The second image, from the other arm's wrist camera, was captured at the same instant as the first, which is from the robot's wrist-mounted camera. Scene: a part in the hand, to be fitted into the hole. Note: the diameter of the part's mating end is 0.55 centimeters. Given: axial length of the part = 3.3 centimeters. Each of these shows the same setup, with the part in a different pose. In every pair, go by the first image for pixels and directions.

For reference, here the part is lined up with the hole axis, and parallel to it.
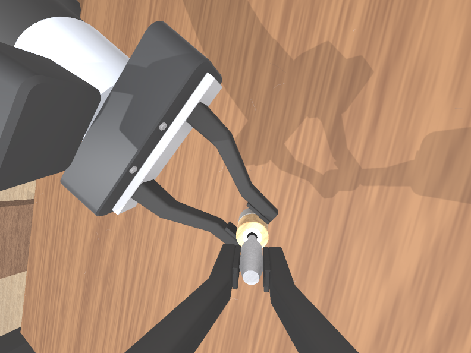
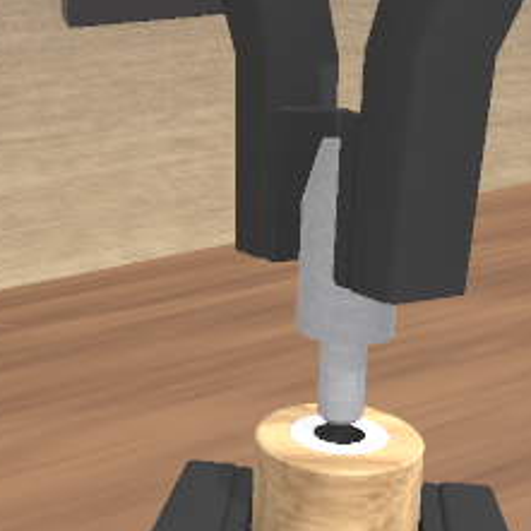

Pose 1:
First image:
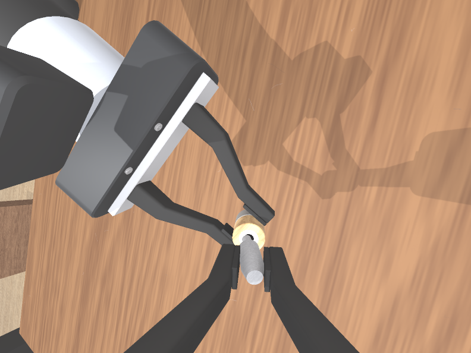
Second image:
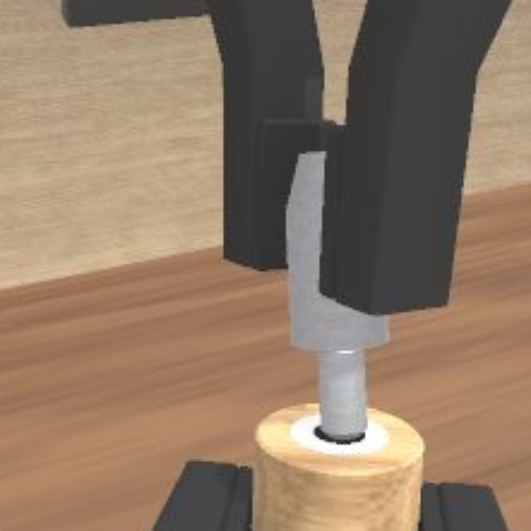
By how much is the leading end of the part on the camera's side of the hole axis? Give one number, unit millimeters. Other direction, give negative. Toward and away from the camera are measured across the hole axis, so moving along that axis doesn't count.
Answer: 0

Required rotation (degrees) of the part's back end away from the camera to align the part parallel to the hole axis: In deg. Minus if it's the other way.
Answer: 1

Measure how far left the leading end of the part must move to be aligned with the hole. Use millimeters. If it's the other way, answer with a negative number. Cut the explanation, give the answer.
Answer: -1

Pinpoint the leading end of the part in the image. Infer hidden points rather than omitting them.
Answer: (246, 238)

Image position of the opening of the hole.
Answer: (248, 238)

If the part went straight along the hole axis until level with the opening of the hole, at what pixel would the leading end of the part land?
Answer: (246, 238)

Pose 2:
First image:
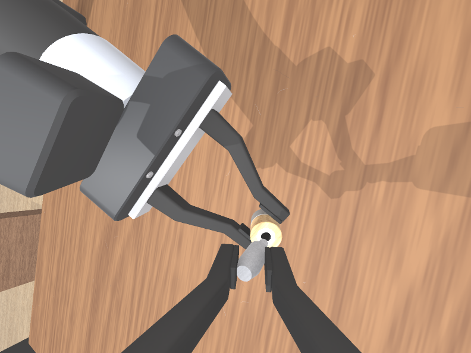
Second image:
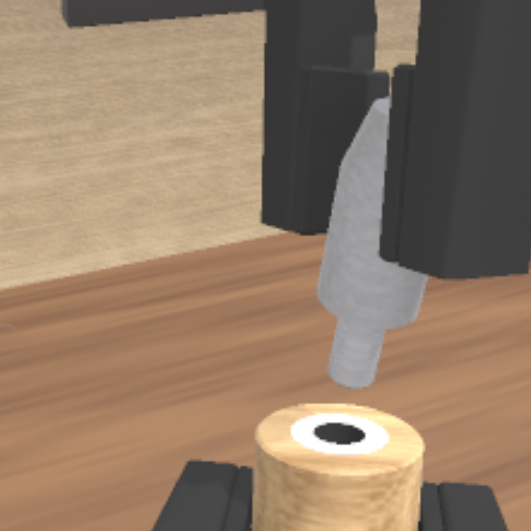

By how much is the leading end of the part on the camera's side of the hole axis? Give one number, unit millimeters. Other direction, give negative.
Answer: 0

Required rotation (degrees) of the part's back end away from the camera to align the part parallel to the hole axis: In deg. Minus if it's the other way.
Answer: 6

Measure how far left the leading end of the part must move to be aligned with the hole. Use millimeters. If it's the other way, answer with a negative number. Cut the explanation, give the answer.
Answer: -2

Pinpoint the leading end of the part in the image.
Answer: (263, 242)

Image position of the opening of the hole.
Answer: (266, 236)

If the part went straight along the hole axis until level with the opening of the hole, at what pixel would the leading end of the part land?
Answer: (263, 236)

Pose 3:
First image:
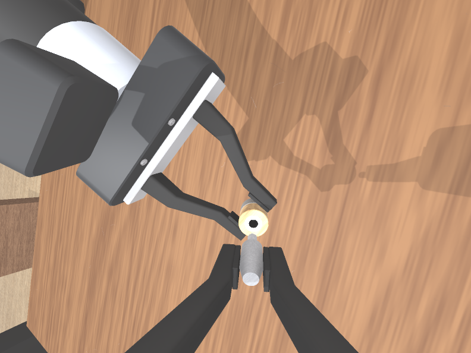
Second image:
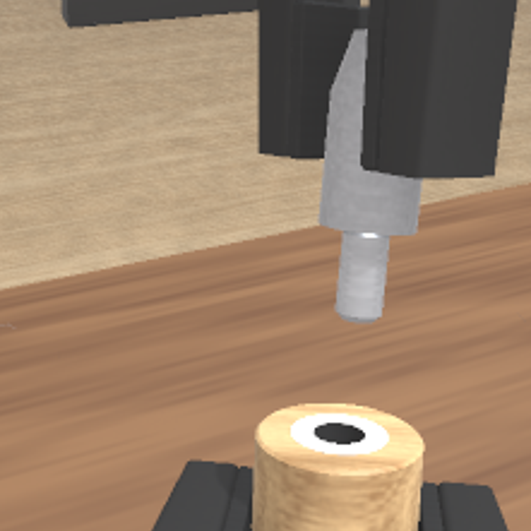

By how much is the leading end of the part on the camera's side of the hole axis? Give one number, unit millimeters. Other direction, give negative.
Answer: -2

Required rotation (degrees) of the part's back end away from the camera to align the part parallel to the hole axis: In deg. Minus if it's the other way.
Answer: -3

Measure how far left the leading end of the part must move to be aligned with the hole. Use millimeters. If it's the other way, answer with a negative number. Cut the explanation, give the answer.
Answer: 0

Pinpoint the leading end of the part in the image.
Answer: (252, 236)

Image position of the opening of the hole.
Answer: (253, 223)

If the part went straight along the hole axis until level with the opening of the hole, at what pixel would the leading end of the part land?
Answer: (252, 225)

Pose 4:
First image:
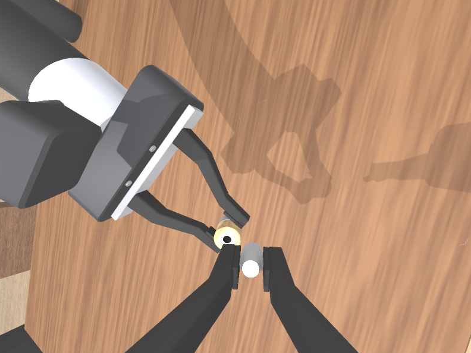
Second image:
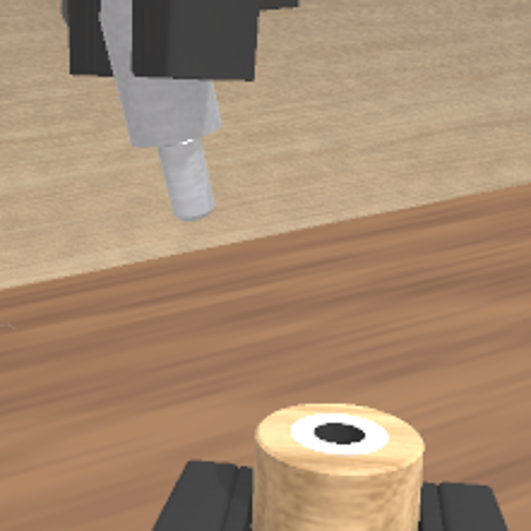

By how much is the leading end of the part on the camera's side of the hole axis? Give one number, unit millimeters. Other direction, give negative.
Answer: 12

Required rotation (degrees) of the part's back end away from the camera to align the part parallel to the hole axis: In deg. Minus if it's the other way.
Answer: 16

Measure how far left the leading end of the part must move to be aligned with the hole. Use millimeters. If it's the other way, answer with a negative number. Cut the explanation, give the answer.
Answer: 18

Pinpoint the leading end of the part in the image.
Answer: (252, 247)

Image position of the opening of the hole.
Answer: (227, 239)

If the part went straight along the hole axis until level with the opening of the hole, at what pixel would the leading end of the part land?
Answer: (253, 228)
